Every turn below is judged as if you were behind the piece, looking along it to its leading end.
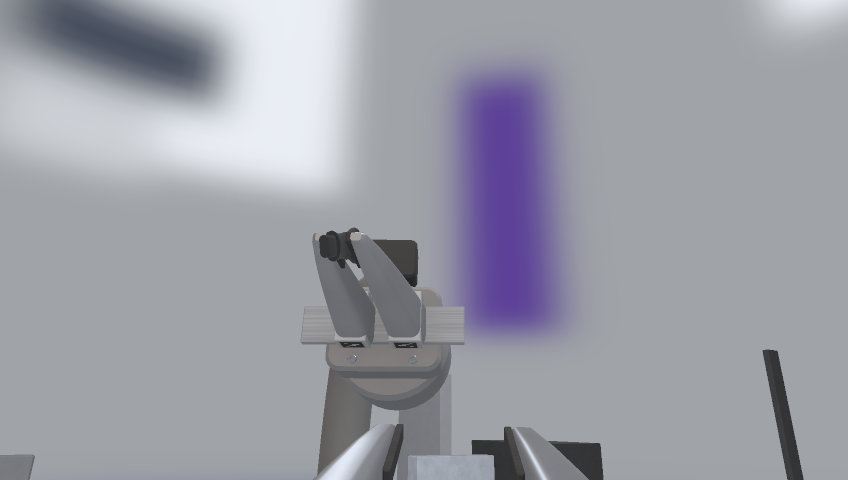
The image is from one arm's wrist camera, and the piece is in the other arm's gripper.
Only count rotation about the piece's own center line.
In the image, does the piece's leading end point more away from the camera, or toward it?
Toward
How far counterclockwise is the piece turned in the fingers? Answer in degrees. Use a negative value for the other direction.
-4
